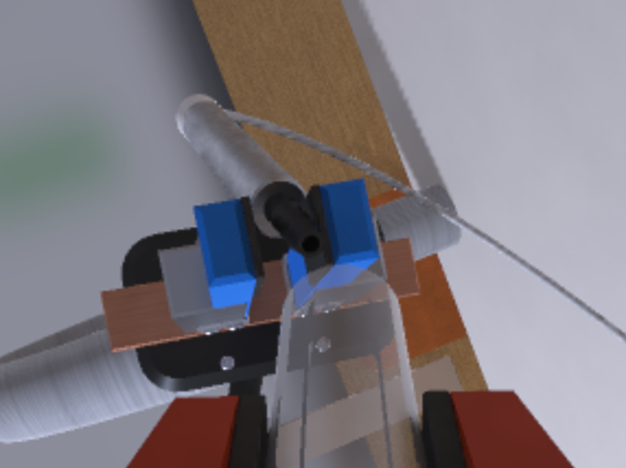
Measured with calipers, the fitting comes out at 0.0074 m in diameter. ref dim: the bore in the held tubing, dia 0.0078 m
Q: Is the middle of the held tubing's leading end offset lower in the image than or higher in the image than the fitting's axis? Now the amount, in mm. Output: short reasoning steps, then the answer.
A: Leading end at (341, 318), fitting at (311, 244)
Gap along the axis ≈ 67.3 mm
Pushed straight on, it lands at (212, 158)
Its miss has a component of 97.0 px toward the top of the picture
Scale that way ≈ 5.13 px/mm
Offset = 97.0 / 5.13 = 18.9 mm
=> Higher, 18.9 mm
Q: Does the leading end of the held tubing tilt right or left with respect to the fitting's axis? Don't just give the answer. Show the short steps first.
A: Leading end at (341, 318)
20 mm back along its center line: (344, 419)
If it were straight, that would be at (415, 410)
The difference has a component of 67.8 px left
At about 10.33 px/mm, that's 67.8 / 10.33 = 6.6 mm
Its rear end leans asin(6.6 / 20) = 19° that way, so its leading end points right
=> Right
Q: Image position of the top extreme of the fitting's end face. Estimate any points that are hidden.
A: (310, 230)
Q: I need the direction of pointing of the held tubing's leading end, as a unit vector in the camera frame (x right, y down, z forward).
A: [-0.02, -0.51, 0.86]
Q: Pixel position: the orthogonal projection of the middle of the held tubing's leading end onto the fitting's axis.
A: (471, 426)
